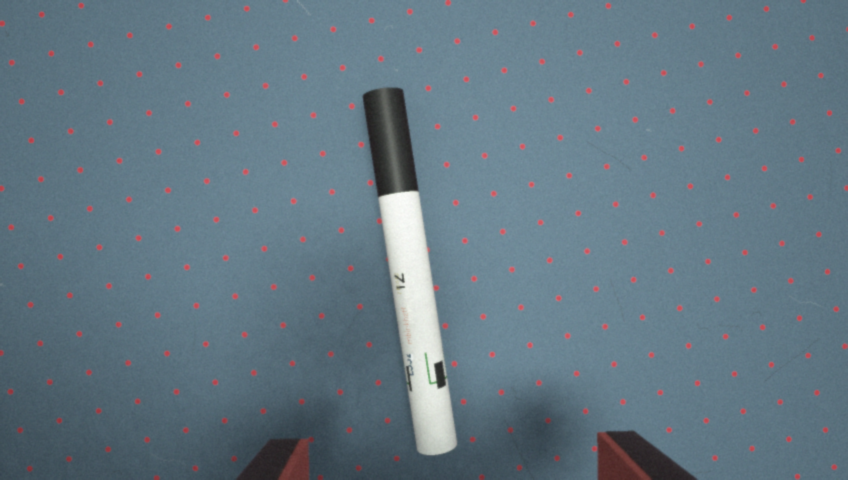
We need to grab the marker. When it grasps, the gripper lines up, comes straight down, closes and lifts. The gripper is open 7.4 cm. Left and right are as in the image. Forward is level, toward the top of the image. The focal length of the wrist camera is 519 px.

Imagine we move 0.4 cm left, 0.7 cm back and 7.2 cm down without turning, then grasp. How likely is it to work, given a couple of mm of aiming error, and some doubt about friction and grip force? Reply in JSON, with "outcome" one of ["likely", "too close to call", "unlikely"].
{"outcome": "too close to call"}
